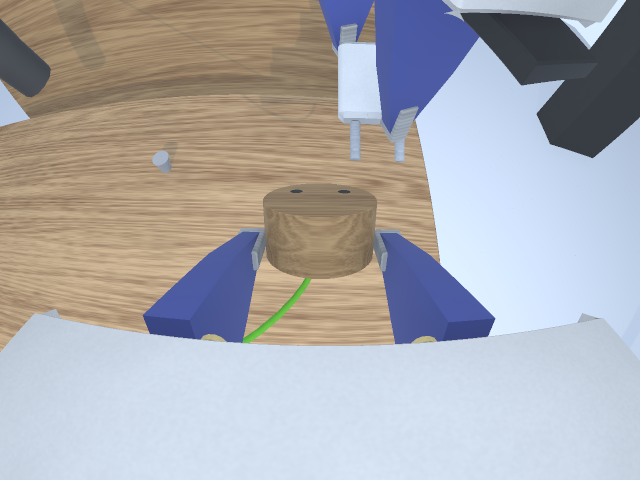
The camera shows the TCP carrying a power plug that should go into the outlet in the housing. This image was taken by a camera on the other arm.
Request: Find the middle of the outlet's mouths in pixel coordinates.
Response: (320, 191)
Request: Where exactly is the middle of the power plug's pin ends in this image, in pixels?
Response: (377, 160)
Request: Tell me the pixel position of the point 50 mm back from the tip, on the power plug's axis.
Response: (375, 53)
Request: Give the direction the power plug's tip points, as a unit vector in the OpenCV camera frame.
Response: [-0.01, 0.99, 0.14]
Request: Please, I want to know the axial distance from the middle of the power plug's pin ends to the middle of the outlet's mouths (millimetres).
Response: 11.2 mm
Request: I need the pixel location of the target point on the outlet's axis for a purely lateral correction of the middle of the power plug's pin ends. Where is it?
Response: (320, 163)
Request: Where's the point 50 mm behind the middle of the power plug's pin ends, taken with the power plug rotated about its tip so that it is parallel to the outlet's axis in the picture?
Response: (381, 42)
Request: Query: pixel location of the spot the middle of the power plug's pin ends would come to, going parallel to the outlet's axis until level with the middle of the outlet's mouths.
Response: (376, 186)
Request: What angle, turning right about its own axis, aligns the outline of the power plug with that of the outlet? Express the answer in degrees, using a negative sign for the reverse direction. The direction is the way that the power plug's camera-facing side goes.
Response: 3
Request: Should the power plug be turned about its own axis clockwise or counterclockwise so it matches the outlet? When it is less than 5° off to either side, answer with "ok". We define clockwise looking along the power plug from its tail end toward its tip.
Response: ok
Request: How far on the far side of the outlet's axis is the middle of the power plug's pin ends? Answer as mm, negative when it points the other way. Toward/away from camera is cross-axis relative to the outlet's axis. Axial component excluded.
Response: 12.0
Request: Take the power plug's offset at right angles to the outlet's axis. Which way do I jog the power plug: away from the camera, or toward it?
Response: toward
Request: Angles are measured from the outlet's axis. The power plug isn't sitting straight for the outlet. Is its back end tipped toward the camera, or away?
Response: Away
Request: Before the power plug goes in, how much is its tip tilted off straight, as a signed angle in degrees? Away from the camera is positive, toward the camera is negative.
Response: -17°
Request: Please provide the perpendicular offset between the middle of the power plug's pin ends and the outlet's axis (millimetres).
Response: 25.9 mm
